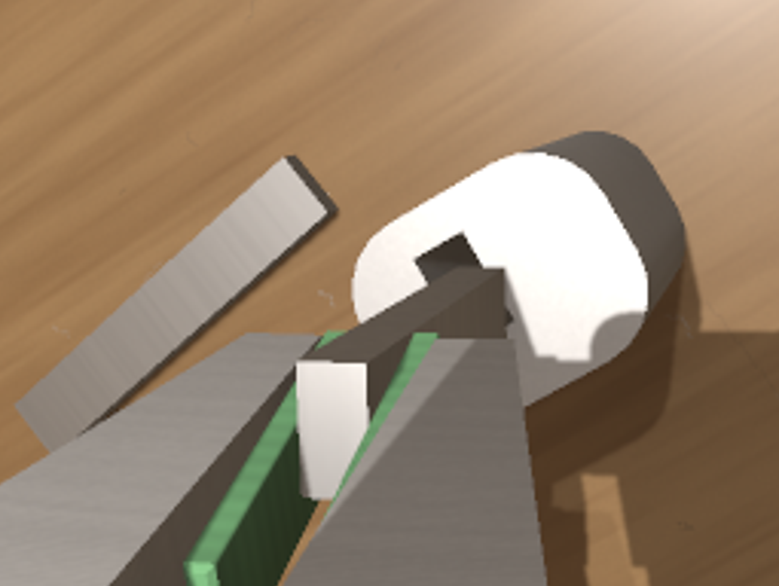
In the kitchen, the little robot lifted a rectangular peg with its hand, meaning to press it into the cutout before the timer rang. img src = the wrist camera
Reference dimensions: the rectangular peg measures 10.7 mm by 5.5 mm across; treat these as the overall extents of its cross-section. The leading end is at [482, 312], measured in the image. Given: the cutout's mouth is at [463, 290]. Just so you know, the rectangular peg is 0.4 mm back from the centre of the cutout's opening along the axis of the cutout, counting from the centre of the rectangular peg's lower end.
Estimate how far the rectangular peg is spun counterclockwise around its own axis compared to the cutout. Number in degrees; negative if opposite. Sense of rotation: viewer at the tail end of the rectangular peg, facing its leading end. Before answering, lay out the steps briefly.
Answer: Across its leading end, its midline runs from [481, 266] to [483, 357]
Matched to the cutout, that would run from [459, 272] to [506, 351]
So it's rolled about 30° clockwise
Answer: -30
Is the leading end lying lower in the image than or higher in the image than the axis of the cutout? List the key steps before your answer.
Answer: Leading end at [482, 312], cutout at [463, 290]
Gap along the axis ≈ 0.4 mm
Pushed straight in, it lands at [483, 311]
Its miss has a component of 20.6 px down in the image
Scale that way ≈ 8.38 px/mm
Offset = 20.6 / 8.38 = 2.5 mm
Answer: Lower
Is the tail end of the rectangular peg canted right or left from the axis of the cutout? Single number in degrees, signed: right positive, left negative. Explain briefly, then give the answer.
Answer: Leading end at [482, 312]
50 mm back along its center line: [379, 394]
If it were straight, that would be at [353, 409]
The difference has a component of 26.0 px right
At about 11.23 px/mm, that's 26.0 / 11.23 = 2.3 mm
Its tail end leans asin(2.3 / 50) = 3° that way, so its leading end points left
Answer: 3
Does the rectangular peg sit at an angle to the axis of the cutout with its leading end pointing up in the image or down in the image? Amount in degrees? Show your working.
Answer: Leading end at [482, 312]
50 mm back along its center line: [379, 394]
If it were straight, that would be at [353, 409]
The difference has a component of 16.1 px up in the image
At about 11.37 px/mm, that's 16.1 / 11.37 = 1.4 mm
Its tail end leans asin(1.4 / 50) = 2° that way, so its leading end points down in the image
Answer: Down, 2°
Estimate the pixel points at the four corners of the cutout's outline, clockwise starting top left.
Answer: [413, 259], [462, 230], [515, 321], [465, 348]
